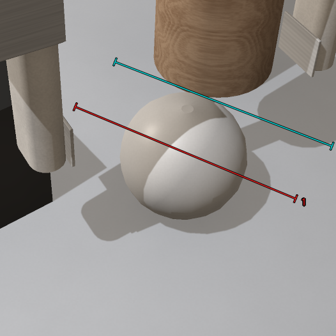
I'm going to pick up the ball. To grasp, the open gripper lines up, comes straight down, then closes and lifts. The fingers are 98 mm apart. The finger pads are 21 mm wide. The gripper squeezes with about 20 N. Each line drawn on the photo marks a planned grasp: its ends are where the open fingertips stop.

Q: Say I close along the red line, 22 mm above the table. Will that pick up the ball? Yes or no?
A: Yes
